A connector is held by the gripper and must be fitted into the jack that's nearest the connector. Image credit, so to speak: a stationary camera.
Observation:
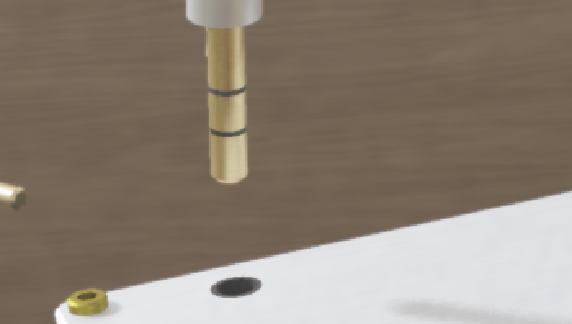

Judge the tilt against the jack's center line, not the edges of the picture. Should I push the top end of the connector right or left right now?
Left

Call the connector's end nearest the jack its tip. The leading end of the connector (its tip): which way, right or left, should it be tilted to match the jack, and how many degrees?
Right, 4°

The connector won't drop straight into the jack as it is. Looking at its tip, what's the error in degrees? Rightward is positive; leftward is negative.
-4°

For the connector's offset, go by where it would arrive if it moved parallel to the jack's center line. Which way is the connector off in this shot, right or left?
It's off to the right.

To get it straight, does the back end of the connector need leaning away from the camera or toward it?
Away from the camera

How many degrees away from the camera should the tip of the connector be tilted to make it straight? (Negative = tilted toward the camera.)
-5°
